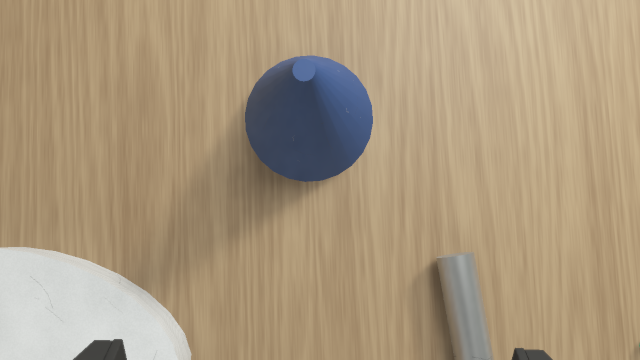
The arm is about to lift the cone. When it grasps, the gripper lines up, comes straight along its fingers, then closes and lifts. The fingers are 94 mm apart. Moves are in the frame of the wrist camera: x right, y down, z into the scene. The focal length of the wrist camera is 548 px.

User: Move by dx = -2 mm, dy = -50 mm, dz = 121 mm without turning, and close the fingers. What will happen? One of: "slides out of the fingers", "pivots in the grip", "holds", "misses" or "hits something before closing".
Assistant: misses

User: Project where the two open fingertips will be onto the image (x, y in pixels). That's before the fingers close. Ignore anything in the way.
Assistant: (213, 162) and (415, 167)

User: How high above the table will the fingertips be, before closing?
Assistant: 31 mm

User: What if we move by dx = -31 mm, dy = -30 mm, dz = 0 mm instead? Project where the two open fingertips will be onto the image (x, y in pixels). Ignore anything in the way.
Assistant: (0, 230) and (384, 238)

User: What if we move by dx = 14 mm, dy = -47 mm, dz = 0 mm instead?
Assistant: (182, 160) and (567, 168)
